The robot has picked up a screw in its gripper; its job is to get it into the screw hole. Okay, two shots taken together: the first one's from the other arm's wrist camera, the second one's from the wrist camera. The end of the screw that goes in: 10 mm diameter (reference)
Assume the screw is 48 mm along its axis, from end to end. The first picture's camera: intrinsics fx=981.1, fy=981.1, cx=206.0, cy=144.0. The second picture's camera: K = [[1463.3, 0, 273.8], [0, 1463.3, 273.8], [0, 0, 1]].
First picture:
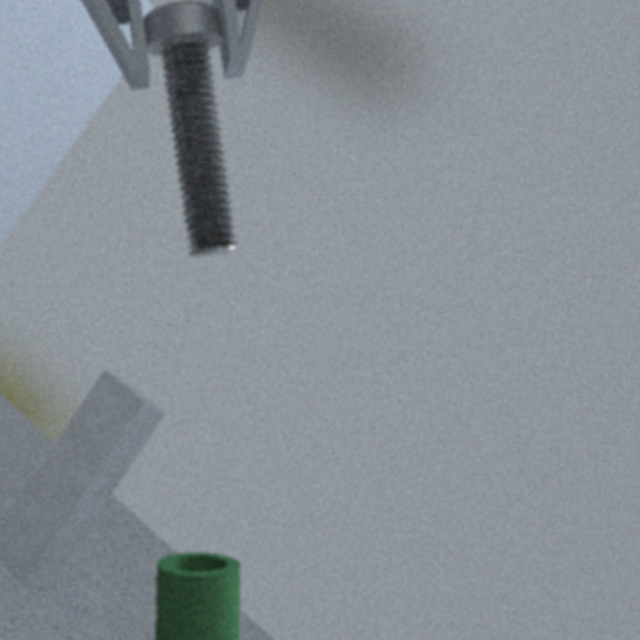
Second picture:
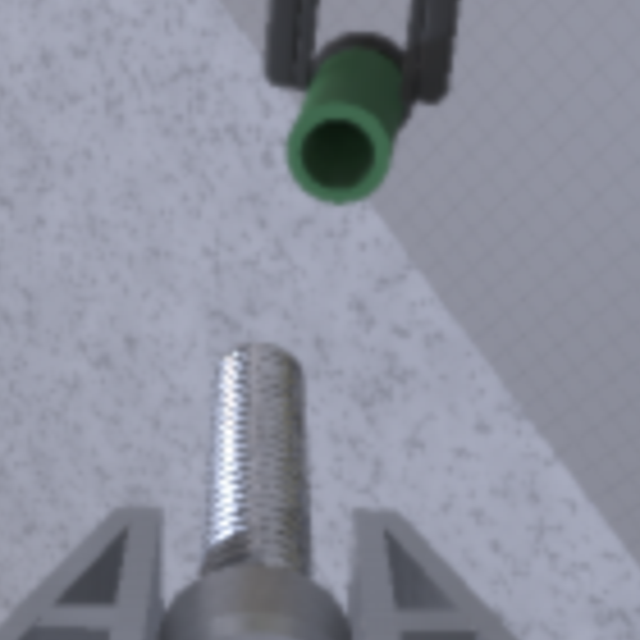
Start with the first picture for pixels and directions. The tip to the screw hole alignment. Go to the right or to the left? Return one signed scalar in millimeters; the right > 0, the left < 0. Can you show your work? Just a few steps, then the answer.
Tip at [213, 253], screw hole at [198, 563]
Gap along the axis ≈ 53.8 mm
Pushed straight in, it lands at [209, 551]
Its miss has a component of 10.3 px to the right
Scale that way ≈ 5.63 px/mm
Offset = 10.3 / 5.63 = 1.8 mm
Answer: -1.8
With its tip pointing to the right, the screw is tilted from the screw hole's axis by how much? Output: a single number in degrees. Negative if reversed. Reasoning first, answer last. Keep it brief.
Tip at [213, 253]
30 mm back along its center line: [192, 101]
If it were straight, that would be at [216, 98]
The difference has a component of 23.9 px to the left
At about 5.14 px/mm, that's 23.9 / 5.14 = 4.6 mm
Its back end leans asin(4.6 / 30) = 9° that way, so its tip points to the right
Answer: 9
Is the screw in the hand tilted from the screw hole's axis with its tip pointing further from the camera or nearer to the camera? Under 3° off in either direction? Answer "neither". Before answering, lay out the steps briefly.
If it were straight, the screw would be seen about 92° from end-on
It's seen about 94° from end-on
Its back end leans 94 - 92 = 2° further from the camera, so its tip points nearer to the camera
Answer: neither
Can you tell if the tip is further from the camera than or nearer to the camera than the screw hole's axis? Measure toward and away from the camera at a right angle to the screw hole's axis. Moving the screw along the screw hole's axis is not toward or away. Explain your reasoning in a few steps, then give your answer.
The first picture: tip at [213, 253], screw hole at [198, 563]
The second picture: tip at [258, 381], screw hole at [337, 154]
Let g be the gap along the axis, d the offset away from the first picture's camera, and s the offset to the right in the first picture
s ≈ 1.8 mm
In the first picture it looks 54.0 mm out along the axis: 0.97 g + 0.26 d = 54.0
In the second picture it looks 25.1 mm out along the axis: 0.33 g + 0.92 d + 0.21 s = 25.1
Solving: g = 53.6 mm, d = 7.6 mm
Answer: Further
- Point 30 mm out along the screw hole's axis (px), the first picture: [201, 386]
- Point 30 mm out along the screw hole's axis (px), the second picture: [310, 233]
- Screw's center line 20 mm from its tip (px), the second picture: [256, 489]
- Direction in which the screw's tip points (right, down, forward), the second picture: [0.00, -0.44, 0.90]
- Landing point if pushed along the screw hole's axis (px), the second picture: [319, 206]
